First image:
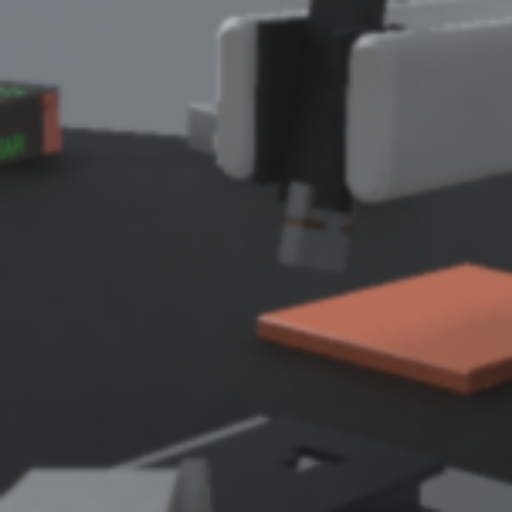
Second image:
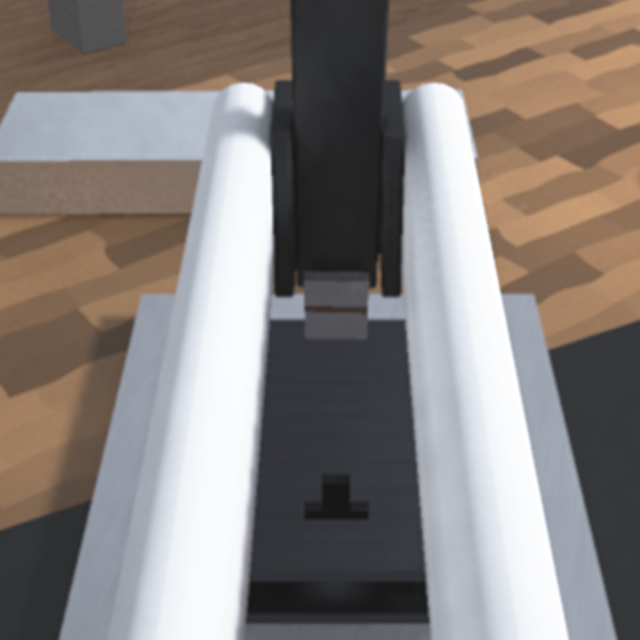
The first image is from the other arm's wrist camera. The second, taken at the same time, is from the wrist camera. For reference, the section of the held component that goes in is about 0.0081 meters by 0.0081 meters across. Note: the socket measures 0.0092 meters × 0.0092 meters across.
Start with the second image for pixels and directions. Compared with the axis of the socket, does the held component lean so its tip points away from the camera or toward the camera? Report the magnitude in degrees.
Away, 13.3°

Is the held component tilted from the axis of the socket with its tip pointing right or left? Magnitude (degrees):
Left, 0.4°

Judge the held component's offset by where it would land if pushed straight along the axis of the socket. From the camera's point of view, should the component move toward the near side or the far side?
Toward the near side.

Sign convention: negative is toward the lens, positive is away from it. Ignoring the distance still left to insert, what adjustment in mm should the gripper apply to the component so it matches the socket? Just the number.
-2

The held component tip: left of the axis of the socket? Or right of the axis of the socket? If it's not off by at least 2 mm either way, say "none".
none

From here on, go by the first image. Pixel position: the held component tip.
(304,265)

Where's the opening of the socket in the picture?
(308,459)

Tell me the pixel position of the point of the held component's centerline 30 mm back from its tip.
(340,52)

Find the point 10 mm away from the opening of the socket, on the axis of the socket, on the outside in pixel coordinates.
(310,394)

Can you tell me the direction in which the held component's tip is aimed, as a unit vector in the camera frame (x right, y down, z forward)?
[-0.17, 0.97, 0.15]

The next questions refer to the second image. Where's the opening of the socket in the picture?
(336,496)

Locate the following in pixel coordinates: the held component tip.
(336,316)

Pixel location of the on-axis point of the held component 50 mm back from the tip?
(339,3)

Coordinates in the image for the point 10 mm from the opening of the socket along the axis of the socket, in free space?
(336,442)

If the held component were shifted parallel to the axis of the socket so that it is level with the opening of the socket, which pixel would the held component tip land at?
(336,484)

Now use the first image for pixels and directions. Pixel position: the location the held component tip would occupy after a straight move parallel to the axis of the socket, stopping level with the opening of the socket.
(297,463)

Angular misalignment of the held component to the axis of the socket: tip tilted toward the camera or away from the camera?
Toward

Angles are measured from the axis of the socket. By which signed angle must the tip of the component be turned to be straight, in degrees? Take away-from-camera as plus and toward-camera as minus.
+10.9°

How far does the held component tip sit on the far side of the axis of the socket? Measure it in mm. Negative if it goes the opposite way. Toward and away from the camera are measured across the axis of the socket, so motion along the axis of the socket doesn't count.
-2

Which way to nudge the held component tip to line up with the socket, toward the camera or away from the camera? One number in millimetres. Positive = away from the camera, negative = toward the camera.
2
